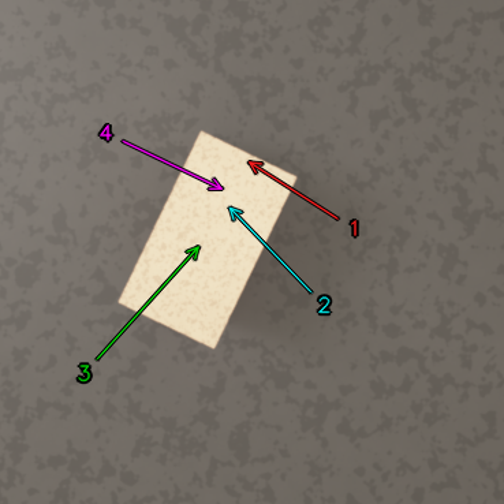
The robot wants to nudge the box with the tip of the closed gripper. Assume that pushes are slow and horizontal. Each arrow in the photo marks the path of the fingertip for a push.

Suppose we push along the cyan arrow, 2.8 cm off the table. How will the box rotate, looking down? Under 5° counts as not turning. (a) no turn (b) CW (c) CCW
c
